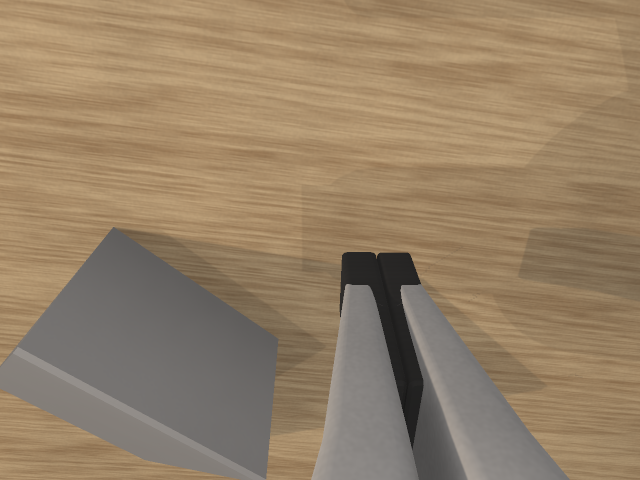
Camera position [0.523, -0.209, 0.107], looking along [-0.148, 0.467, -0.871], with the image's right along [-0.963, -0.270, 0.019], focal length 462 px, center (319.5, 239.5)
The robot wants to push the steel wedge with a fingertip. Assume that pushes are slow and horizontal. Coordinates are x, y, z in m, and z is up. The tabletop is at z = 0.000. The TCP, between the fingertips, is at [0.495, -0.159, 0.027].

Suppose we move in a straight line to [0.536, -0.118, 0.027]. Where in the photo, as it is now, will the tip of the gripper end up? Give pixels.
[158, 383]

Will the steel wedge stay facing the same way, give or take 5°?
Yes.
